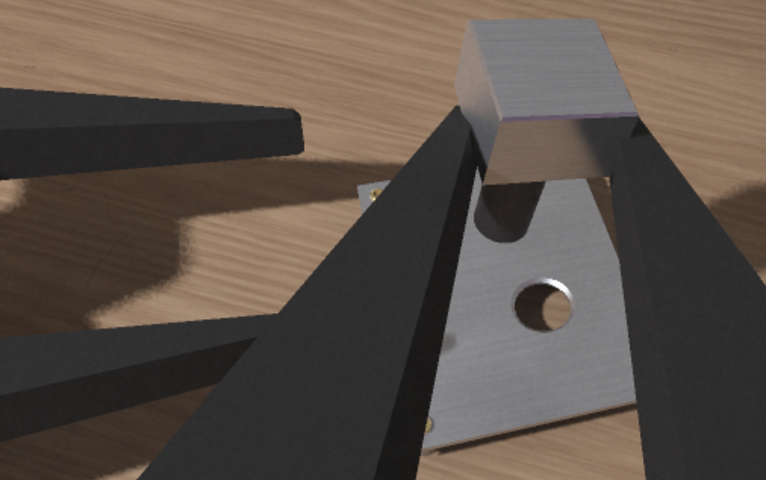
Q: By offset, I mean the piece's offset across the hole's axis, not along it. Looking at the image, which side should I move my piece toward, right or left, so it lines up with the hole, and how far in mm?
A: Right, 11 mm

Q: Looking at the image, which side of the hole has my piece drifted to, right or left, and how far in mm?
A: Left, 11 mm

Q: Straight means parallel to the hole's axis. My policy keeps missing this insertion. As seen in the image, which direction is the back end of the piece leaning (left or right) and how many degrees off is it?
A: Right, 10 degrees

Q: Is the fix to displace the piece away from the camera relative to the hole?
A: Yes

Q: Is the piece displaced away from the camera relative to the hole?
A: No
